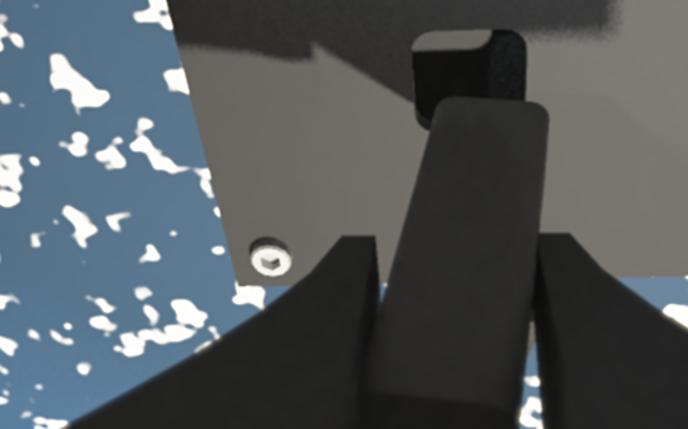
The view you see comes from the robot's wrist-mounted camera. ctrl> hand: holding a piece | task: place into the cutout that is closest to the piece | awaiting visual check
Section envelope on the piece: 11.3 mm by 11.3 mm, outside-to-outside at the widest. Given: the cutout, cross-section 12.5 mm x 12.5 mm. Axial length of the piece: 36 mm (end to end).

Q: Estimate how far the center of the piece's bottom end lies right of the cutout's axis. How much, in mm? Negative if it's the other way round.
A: 1.9

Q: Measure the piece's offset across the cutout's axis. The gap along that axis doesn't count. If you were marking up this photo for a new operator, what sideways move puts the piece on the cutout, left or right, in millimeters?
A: Left, 1.9 mm

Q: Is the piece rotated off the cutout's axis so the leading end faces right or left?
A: right

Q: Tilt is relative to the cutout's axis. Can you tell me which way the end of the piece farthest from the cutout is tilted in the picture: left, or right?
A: Left

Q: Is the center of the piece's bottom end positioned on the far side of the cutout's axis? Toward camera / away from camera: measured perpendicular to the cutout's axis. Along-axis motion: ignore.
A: yes

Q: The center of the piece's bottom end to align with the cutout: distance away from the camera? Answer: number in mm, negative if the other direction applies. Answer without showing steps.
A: -1.6

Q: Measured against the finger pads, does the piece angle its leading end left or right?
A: right

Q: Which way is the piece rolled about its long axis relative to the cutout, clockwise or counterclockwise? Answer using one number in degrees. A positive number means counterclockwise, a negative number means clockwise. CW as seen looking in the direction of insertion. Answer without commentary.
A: -1

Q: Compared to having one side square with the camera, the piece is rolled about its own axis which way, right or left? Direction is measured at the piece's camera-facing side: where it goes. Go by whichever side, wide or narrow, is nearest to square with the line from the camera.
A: left

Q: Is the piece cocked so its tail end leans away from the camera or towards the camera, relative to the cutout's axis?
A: away

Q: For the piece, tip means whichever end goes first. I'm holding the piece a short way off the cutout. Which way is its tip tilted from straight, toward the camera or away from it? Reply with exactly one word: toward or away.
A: toward

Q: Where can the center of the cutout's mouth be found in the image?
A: (469, 83)

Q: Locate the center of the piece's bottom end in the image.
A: (491, 146)

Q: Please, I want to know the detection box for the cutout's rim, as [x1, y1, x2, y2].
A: [409, 28, 528, 133]

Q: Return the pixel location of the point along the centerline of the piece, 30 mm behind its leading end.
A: (448, 378)

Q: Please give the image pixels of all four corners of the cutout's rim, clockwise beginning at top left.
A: (409, 32), (528, 28), (525, 130), (415, 133)

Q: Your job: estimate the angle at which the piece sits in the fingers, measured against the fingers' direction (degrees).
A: 9 degrees

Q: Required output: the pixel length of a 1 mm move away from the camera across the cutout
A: 8.1

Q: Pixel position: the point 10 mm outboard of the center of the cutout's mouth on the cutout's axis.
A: (471, 131)

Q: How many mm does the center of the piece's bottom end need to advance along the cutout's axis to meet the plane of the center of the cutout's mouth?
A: 10.5 mm
